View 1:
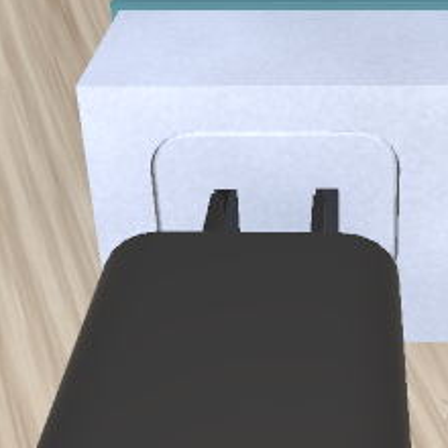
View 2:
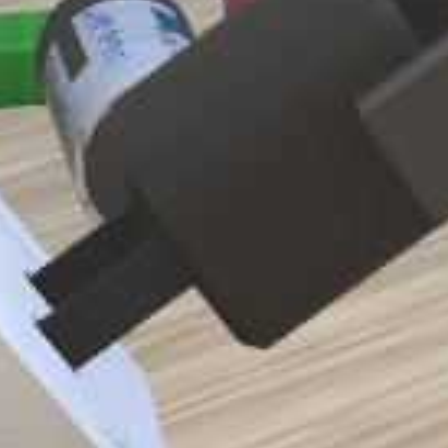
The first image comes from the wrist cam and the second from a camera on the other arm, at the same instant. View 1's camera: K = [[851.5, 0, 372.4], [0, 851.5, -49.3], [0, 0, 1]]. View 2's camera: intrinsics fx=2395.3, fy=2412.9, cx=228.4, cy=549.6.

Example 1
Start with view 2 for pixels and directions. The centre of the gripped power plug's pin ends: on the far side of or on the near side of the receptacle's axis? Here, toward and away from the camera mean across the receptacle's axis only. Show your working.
View 2: tip at (51,323), receptacle at (51,321)
View 1: tip at (268,212), receptacle at (277,213)
Let g be the gap along the axis, d the offset away from view 2's camera, and s the offset downward in view 2
s ≈ 0.2 mm
In view 2 it looks -0.1 mm out along the axis: 0.98 g + 0.18 d = -0.1
In view 1 it looks -1.1 mm across the axis (right is positive): 0.97 d - 0.25 s = -1.1
Solving: g = 0.1 mm, d = -1.1 mm
Answer: near side

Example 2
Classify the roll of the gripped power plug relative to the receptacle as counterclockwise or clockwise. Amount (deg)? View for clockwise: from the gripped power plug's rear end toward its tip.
clockwise, 1 deg

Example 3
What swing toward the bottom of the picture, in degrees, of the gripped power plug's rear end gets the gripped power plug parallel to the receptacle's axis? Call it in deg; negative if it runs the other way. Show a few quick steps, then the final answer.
Tip at (51,323)
30 mm back along its center line: (280,156)
If it were straight, that would be at (280,156)
The difference has a component of 0.0 px toward the top of the picture
At about 9.69 px/mm, that's 0.0 / 9.69 = 0.0 mm
Its rear end leans asin(0.0 / 30) = 0° that way
Answer: 0
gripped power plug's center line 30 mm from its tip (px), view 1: (240,423)
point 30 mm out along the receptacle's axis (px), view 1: (251,423)
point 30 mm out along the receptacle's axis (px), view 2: (278,155)
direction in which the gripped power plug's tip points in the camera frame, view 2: [-0.81, 0.56, 0.18]
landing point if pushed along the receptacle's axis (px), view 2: (50,324)
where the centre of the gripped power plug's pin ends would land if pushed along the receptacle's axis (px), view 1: (268,212)
